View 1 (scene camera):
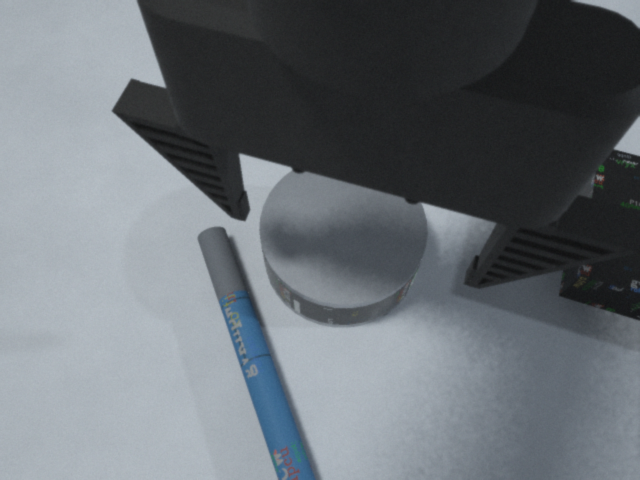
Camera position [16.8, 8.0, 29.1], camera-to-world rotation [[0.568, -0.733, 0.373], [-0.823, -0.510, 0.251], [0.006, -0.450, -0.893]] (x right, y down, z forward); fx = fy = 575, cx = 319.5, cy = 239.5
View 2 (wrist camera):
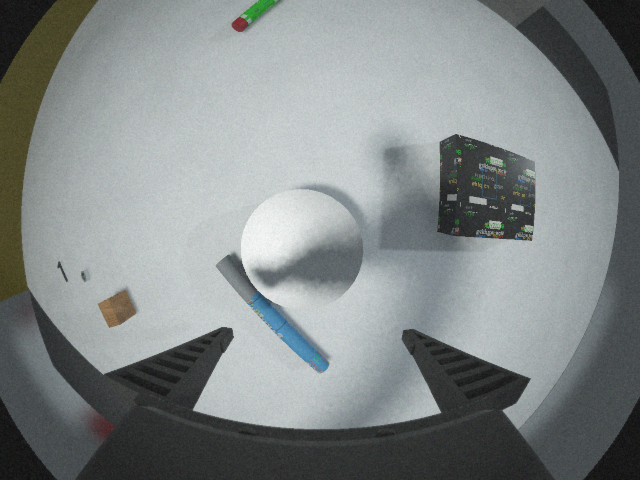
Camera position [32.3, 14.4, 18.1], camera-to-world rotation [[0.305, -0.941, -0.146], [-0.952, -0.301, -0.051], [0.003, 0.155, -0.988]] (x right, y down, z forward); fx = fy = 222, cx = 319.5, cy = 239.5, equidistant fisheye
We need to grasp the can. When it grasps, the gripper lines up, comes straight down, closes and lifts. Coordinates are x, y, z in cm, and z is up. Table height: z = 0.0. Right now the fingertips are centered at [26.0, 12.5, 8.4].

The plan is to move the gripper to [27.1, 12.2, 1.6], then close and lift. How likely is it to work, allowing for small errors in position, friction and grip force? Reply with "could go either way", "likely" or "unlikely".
unlikely

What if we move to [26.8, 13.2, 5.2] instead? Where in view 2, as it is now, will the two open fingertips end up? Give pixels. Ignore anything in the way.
[243, 293] and [382, 295]

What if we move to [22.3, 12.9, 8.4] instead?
[221, 374] and [369, 381]
